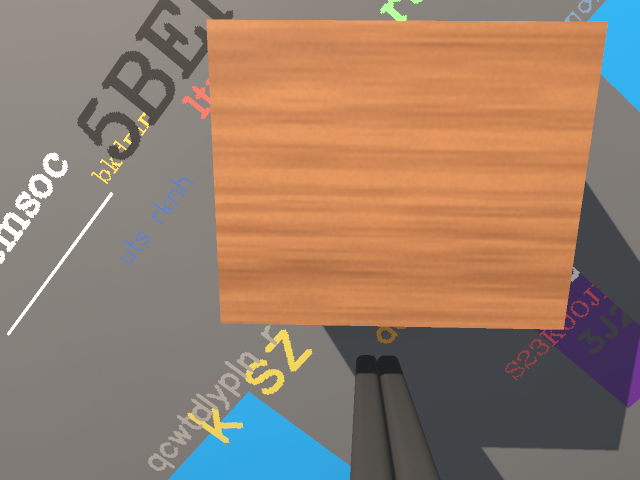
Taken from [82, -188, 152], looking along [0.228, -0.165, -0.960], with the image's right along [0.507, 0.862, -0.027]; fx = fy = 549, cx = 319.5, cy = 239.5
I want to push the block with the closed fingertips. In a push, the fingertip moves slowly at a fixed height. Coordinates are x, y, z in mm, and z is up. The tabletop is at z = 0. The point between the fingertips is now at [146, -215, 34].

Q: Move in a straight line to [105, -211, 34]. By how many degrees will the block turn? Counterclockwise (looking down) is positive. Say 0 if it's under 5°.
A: -21
